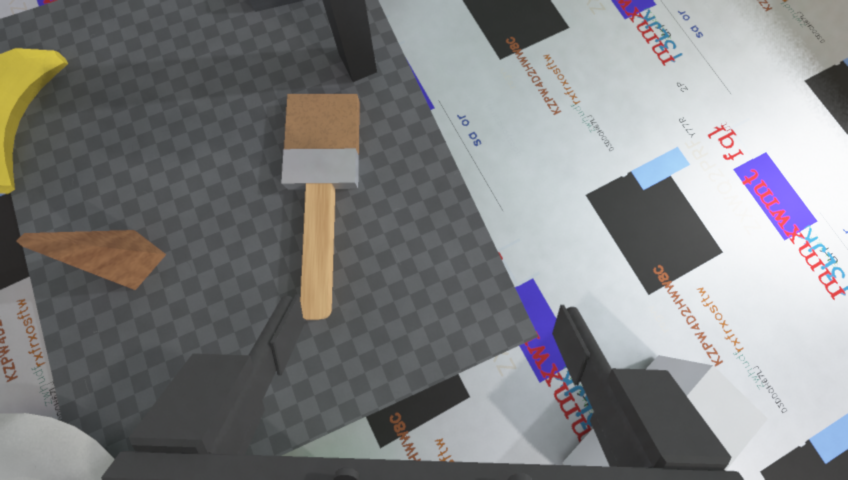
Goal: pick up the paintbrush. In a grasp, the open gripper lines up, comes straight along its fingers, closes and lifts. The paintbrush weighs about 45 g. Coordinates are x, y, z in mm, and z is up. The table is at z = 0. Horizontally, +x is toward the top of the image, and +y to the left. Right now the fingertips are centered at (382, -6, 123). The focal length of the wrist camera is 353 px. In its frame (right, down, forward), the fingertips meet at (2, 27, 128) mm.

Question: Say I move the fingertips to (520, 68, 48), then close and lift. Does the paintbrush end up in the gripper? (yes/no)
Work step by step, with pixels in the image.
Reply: Open fingertips: (237, 89) and (381, 95)
Their height above the table: 48 mm
Way in: clear.
Between the pads: nothing. They close 41 mm short of it.
Answer: no
